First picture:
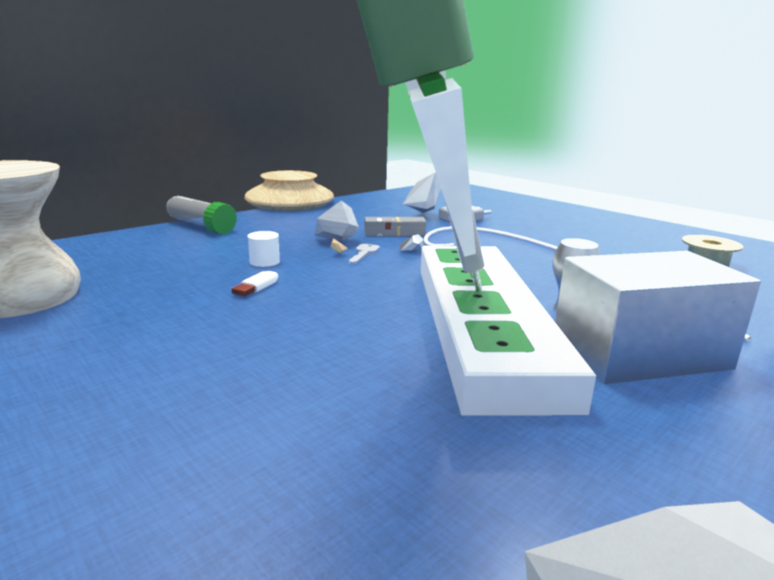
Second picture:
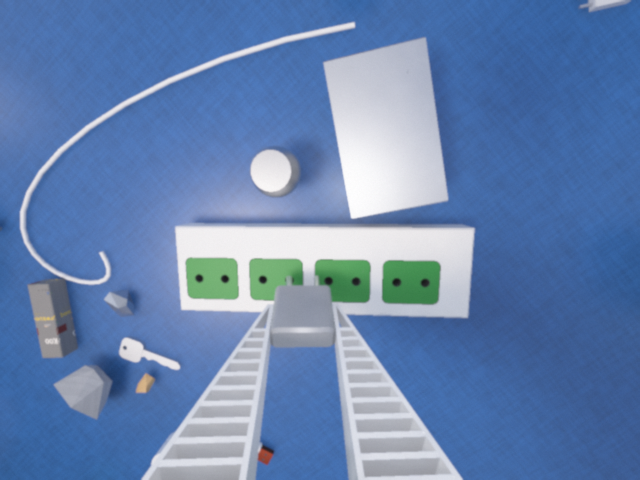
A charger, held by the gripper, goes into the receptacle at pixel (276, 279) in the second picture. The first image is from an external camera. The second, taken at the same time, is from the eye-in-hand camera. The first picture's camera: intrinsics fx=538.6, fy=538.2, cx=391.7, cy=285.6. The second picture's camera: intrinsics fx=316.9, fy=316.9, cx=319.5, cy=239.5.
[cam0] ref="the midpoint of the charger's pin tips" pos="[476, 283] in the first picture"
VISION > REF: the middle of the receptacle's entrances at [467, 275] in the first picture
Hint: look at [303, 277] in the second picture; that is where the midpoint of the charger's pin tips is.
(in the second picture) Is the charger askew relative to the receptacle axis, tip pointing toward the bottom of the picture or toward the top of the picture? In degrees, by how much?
up, 17.5°

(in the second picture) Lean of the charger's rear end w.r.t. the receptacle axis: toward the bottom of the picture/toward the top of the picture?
down

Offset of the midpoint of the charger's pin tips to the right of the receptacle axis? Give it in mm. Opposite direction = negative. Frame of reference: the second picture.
19.4

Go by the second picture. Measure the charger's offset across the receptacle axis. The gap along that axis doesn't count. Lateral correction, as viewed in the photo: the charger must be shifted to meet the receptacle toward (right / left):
Left

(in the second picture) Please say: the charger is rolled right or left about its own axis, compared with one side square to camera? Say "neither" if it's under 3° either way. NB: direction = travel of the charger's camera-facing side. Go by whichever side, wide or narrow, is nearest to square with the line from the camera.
neither

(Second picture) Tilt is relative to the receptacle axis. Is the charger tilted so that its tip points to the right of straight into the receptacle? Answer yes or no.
no

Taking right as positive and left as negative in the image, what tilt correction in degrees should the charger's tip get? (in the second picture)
7.0°

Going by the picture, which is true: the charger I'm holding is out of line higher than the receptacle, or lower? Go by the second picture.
higher

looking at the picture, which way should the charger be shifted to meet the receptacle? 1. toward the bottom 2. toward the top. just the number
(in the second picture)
1

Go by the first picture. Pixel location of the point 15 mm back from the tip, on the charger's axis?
[471, 263]

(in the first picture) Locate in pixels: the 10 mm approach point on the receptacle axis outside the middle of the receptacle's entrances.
[468, 262]

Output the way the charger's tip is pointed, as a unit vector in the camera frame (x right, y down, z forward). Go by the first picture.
[0.27, 0.84, 0.47]

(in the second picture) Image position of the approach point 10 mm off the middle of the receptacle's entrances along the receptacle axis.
[272, 284]

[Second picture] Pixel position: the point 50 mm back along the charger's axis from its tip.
[302, 328]

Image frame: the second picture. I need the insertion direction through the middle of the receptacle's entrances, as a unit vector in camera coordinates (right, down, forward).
[0.08, -0.16, 0.98]

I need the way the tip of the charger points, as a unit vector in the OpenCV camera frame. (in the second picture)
[-0.05, -0.45, 0.89]

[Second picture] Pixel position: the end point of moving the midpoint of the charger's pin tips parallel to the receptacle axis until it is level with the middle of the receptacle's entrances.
[303, 277]

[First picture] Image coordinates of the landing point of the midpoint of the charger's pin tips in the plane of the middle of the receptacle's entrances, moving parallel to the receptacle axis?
[476, 286]

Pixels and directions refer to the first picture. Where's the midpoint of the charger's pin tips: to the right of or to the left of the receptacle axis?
right

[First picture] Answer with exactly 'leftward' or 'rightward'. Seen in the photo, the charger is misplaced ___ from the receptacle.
rightward
